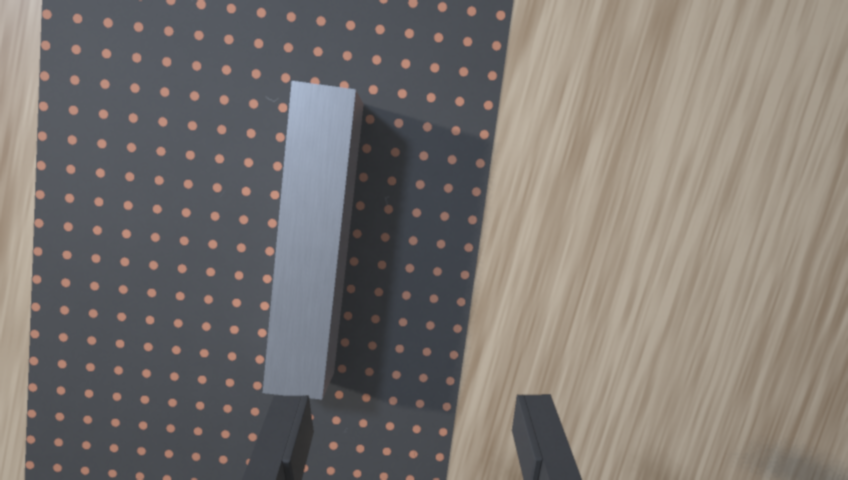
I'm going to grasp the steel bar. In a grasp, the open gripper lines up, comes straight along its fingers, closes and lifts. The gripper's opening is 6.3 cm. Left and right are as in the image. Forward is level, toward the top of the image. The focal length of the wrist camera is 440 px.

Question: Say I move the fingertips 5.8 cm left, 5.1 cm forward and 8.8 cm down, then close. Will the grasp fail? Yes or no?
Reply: No

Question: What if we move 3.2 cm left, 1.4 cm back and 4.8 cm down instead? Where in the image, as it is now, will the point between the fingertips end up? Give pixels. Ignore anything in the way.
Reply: (338, 390)

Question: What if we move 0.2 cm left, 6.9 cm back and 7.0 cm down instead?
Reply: (409, 475)

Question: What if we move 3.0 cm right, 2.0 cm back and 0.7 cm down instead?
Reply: (502, 459)

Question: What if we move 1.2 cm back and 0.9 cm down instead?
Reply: (413, 434)

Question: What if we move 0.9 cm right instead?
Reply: (440, 412)

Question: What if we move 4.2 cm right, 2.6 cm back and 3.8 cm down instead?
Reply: (517, 427)

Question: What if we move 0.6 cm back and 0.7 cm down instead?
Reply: (413, 419)
